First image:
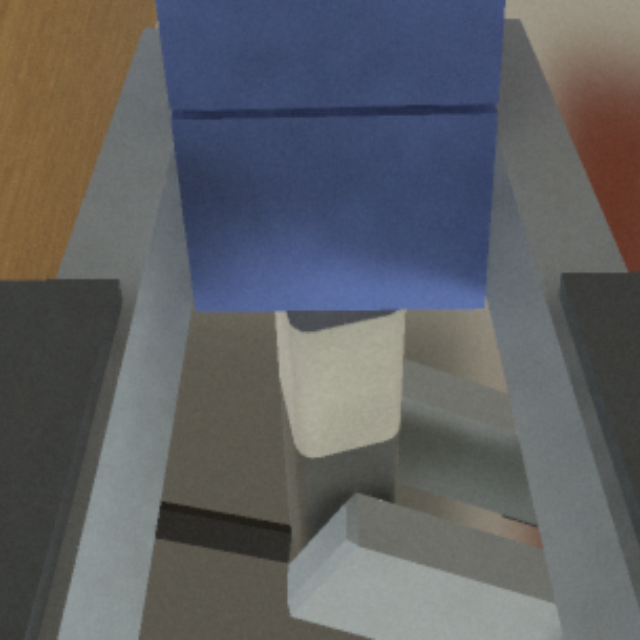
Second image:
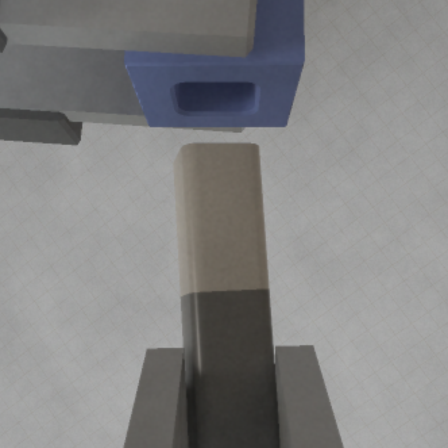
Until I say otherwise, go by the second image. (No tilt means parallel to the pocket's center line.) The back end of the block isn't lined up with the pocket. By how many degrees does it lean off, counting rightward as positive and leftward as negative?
+4°
